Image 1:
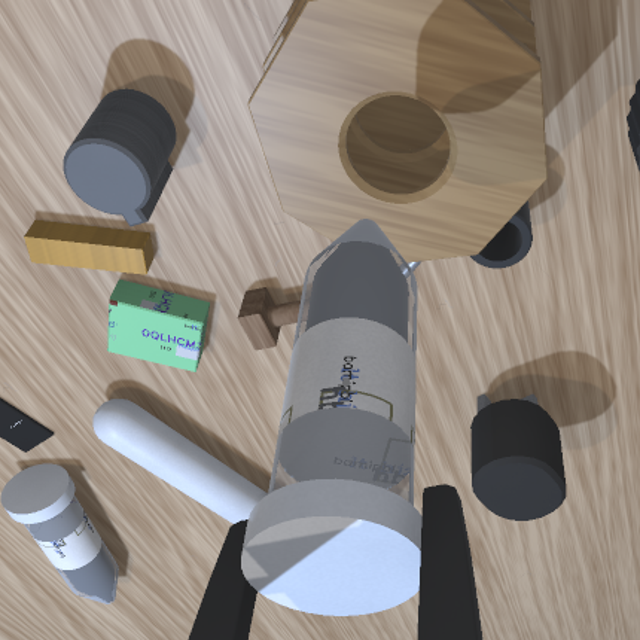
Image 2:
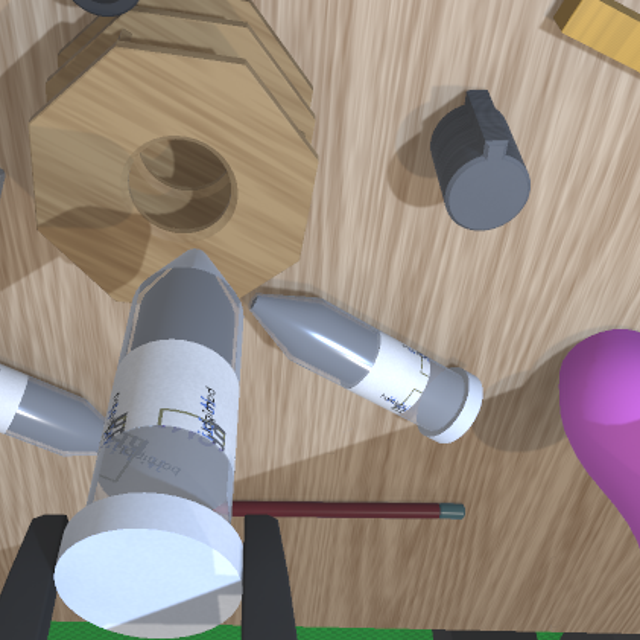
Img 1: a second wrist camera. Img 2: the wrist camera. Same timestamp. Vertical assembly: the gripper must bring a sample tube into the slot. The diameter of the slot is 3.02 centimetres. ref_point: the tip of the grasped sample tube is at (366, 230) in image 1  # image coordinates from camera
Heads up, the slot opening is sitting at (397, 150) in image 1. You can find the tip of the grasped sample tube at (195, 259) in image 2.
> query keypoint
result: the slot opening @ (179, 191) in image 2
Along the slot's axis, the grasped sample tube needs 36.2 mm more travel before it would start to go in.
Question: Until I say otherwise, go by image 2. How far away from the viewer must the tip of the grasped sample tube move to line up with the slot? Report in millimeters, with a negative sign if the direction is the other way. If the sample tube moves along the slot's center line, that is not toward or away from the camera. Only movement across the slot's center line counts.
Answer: 3
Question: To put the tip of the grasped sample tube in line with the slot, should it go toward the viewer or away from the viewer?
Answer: away
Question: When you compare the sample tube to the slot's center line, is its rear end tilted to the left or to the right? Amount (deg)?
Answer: 1° left
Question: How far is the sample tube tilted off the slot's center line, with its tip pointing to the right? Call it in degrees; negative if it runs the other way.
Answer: 1
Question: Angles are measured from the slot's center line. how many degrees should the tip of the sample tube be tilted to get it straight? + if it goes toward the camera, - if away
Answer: +2°
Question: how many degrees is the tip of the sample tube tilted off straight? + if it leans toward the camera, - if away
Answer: -2°
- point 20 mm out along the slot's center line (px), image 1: (394, 186)
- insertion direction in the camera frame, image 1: [0.00, -0.73, 0.68]
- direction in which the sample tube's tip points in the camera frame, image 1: [-0.02, -0.75, 0.66]
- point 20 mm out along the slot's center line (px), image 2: (173, 229)
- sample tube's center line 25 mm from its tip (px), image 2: (187, 317)
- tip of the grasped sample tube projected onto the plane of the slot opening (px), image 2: (203, 188)
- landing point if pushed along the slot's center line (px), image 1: (376, 160)
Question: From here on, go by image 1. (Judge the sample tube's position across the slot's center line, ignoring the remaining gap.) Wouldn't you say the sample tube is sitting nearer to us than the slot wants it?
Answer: No
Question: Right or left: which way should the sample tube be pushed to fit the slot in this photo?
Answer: It should be pushed to the right.
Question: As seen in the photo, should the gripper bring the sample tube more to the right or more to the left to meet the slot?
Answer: It should bring it more to the right.
